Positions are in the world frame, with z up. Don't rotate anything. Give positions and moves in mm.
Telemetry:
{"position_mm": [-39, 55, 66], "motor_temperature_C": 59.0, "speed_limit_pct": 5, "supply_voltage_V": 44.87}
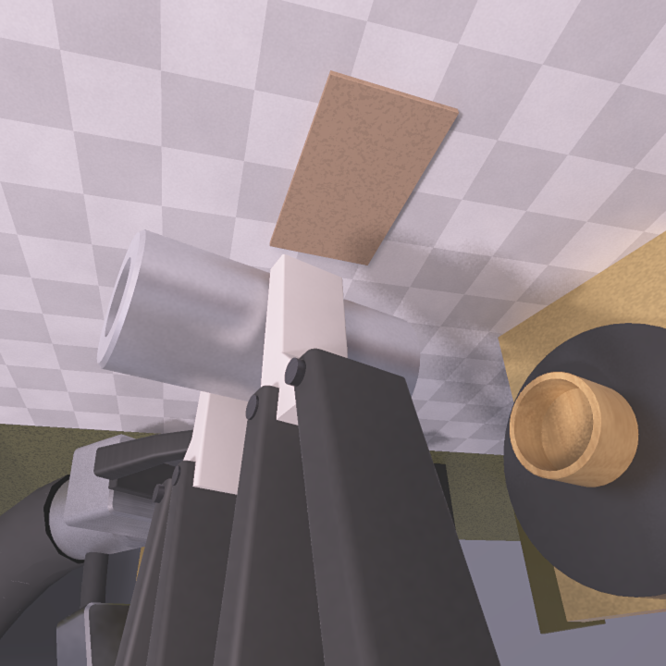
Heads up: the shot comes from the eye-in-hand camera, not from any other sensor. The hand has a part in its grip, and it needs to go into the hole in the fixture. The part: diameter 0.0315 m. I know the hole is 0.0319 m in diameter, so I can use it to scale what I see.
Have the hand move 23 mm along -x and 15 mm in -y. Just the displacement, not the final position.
[-23, -15, 0]
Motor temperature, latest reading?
59.0 C
